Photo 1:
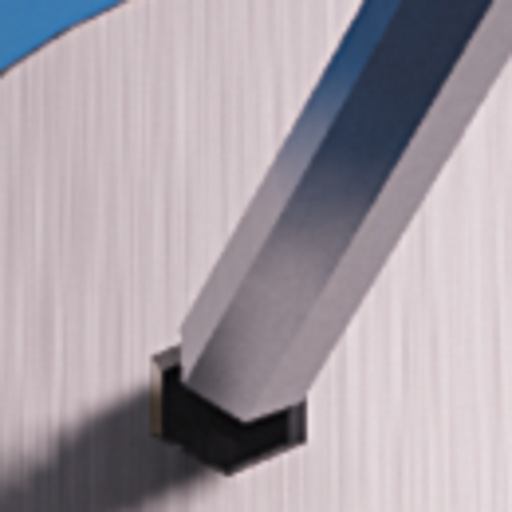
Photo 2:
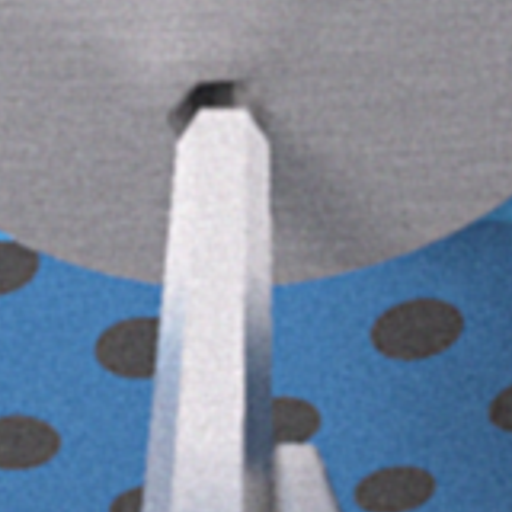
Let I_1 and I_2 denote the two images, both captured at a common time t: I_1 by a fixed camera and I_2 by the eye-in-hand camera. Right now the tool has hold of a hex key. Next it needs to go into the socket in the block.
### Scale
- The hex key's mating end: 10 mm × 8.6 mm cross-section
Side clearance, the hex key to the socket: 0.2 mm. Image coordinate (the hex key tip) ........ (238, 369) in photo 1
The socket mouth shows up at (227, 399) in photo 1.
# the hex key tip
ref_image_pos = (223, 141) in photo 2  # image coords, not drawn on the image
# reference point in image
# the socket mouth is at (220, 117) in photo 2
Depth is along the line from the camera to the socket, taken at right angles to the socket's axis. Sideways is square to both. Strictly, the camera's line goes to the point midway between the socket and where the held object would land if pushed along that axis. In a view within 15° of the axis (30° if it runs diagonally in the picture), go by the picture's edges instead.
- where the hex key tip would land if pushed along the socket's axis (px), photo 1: (228, 399)
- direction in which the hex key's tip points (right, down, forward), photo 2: [0.02, -0.47, 0.88]
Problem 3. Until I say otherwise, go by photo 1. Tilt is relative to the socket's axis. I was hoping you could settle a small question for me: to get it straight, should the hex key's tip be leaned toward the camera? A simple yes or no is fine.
No
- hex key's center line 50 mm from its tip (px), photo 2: (209, 475)
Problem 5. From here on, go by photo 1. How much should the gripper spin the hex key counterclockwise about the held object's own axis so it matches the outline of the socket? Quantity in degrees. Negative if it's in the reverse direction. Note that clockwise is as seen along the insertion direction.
-1.6
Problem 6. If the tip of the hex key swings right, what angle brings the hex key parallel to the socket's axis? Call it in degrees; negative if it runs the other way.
8.0
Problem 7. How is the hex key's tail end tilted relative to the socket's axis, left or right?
right
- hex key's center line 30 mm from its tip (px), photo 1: (397, 95)
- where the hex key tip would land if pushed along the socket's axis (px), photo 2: (220, 117)
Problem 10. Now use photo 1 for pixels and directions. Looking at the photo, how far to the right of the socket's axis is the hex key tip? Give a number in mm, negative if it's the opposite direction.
0.0
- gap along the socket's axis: 4.1 mm
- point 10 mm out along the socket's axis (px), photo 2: (228, 178)
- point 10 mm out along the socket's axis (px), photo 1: (252, 325)
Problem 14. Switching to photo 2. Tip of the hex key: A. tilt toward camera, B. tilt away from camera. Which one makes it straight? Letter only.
A
